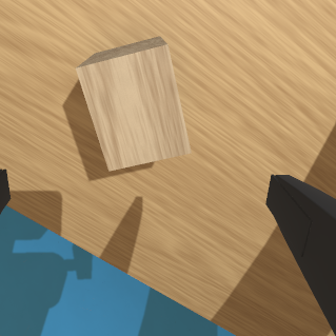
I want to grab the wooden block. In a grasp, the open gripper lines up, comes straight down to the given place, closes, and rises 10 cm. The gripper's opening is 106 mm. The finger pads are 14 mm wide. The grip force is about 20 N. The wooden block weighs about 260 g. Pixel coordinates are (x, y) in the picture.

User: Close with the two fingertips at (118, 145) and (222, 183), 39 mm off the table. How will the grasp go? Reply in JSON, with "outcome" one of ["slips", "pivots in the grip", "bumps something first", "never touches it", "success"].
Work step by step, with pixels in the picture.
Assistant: Way in: a finger hits the wooden block at (112, 170).
Answer: {"outcome": "bumps something first"}
